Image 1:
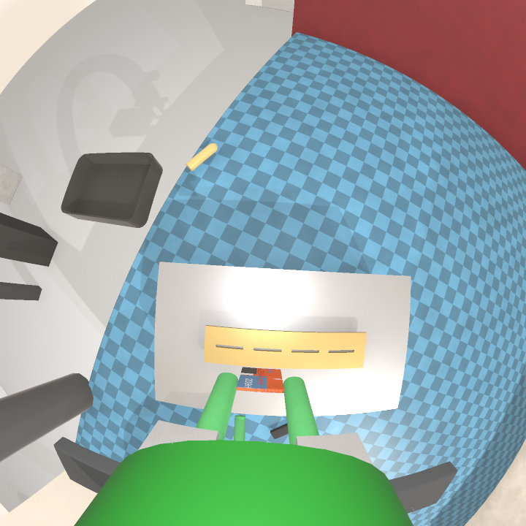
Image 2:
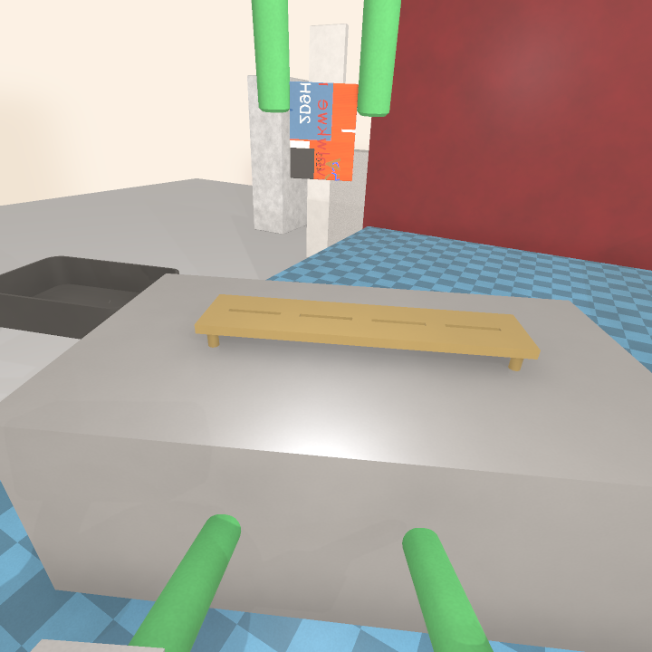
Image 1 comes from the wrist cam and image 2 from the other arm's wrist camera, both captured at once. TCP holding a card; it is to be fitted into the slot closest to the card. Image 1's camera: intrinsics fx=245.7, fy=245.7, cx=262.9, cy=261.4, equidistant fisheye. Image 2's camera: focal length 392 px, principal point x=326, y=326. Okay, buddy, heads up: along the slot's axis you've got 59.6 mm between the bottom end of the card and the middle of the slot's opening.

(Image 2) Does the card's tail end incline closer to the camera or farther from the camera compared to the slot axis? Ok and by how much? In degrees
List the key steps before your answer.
If it were straight, the card would be seen about 83° from end-on
It's seen about 80° from end-on
Its tail end leans 83 - 80 = 3° closer to the camera, so its leading end points farther from the camera
=> closer, 3°
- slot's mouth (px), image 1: x=267, y=349
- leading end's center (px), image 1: x=261, y=369
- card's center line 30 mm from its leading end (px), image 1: x=260, y=388
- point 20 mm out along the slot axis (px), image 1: x=267, y=355
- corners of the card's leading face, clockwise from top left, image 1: x=242, y=366, x=280, y=369, x=280, y=372, x=242, y=369
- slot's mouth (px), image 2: x=325, y=316
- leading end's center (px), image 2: x=321, y=179
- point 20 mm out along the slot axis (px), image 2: x=327, y=275
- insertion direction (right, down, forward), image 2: [-0.04, 0.88, 0.47]
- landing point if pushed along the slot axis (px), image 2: x=317, y=316
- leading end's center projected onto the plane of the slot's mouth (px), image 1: x=262, y=349

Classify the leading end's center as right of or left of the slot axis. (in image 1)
left

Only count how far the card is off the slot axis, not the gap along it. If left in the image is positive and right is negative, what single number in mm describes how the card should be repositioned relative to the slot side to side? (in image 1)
-4.1 mm
